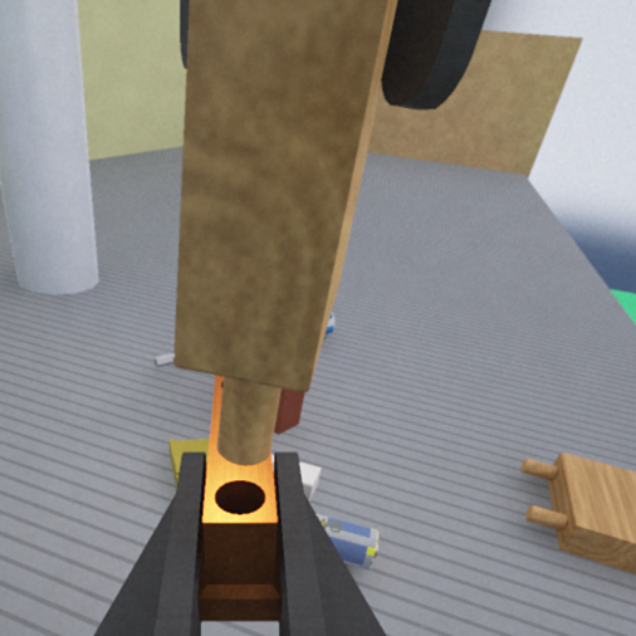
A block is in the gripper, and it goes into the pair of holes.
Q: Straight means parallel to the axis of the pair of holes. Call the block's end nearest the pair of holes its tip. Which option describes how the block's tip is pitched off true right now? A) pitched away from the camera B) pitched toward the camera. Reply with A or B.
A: B

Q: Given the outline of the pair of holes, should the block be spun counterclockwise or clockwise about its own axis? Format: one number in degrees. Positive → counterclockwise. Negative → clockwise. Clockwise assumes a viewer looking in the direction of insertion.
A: 14

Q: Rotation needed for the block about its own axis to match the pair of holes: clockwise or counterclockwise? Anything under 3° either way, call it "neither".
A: Counterclockwise

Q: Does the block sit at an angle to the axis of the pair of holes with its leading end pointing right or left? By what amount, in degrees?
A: Left, 6°

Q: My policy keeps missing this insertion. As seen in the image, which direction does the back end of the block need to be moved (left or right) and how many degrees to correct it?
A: Left, 6 degrees

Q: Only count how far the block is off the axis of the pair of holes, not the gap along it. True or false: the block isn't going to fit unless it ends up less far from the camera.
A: False

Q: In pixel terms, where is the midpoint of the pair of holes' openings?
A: [240, 432]

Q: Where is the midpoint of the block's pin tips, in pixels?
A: [267, 399]

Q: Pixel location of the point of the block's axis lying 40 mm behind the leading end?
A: [316, 83]

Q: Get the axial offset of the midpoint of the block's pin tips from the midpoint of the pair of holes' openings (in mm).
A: 10.9 mm

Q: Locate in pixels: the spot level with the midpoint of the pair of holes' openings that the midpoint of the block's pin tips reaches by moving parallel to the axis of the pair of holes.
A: [265, 454]
